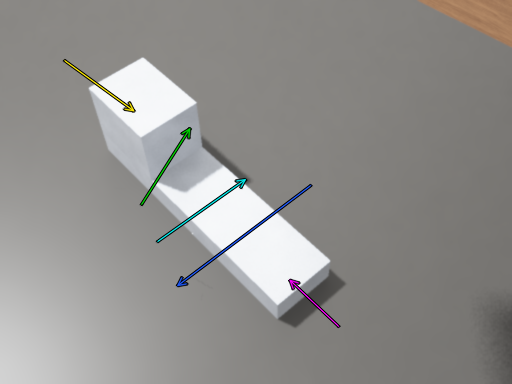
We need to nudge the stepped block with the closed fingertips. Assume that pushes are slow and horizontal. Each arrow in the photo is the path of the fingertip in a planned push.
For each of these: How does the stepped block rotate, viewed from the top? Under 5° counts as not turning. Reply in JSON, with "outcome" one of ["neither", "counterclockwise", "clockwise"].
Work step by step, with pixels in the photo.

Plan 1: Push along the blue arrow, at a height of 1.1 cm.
Center of mass: [182, 165]
Path: [310, 185] to [177, 285]
Looking along the push, its line passes 5.5 cm left of the center of mass.
Pushing on the left turns it clockwise.
Answer: {"outcome": "clockwise"}
